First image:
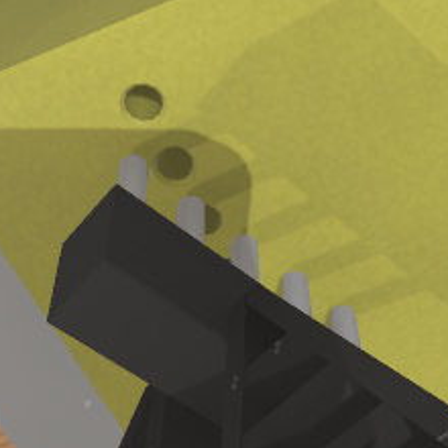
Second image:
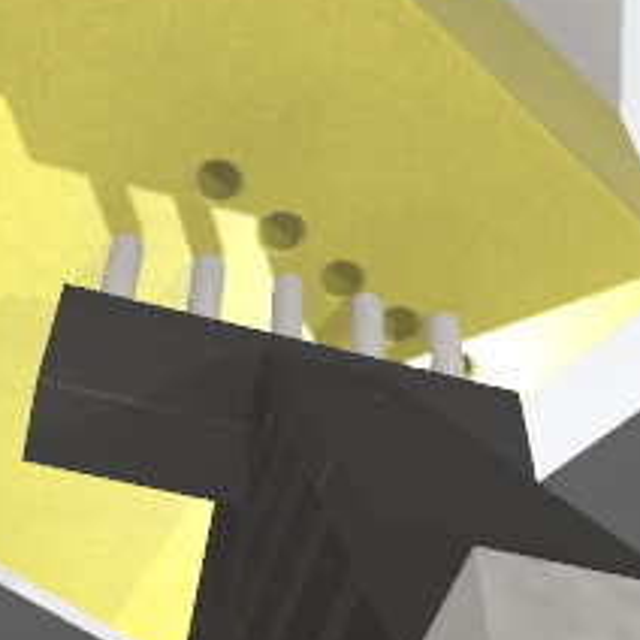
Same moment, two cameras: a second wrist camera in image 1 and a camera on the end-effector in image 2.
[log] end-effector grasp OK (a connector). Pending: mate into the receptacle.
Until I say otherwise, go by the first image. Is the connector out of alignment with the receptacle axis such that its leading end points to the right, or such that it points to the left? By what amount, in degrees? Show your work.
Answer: Leading end at (244, 245)
10 mm back along its center line: (246, 296)
If it were straight, that would be at (244, 297)
The difference has a component of 1.8 px to the right
At about 9.16 px/mm, that's 1.8 / 9.16 = 0.2 mm
Its tail end leans asin(0.2 / 10) = 1° that way, so its leading end points to the left
Final answer: left, 1°
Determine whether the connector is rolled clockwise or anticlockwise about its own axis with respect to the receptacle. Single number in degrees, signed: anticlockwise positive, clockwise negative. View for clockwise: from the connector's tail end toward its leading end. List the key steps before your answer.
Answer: Across its leading end, its midline runs from (123, 159) to (350, 321)
Matched to the receptacle, that would run from (181, 119) to (297, 352)
So it's rolled about 27° anticlockwise
Final answer: 27
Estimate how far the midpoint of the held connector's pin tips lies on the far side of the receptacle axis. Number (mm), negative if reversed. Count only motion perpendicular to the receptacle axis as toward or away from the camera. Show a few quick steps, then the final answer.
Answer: The first image: leading end at (244, 245), receptacle at (204, 222)
The second image: leading end at (288, 287), receptacle at (341, 282)
Let g be the gap along the axis, d the offset away from the first image's camera, and s the offset to the right in the first image
s ≈ 4.7 mm
In the first image it looks 2.5 mm out along the axis: 0.54 g + 0.84 d - 0.03 s = 2.5
In the second image it looks 0.2 mm out along the axis: 0.54 g - 0.79 d + 0.28 s = 0.2
Solving: g = 1.3 mm, d = 2.3 mm
Final answer: 2.3
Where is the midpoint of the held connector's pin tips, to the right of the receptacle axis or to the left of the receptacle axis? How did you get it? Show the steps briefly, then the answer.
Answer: Leading end at (244, 245), receptacle at (204, 222)
Gap along the axis ≈ 1.3 mm
Pushed straight in, it lands at (244, 239)
Its miss has a component of 40.6 px to the right
Scale that way ≈ 8.56 px/mm
Offset = 40.6 / 8.56 = 4.7 mm
Final answer: right
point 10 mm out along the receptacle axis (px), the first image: (201, 272)
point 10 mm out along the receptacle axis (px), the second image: (344, 341)
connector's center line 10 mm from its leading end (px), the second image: (286, 348)
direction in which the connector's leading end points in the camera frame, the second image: [0.01, -0.65, 0.76]
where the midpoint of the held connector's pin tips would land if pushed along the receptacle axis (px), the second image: (288, 279)
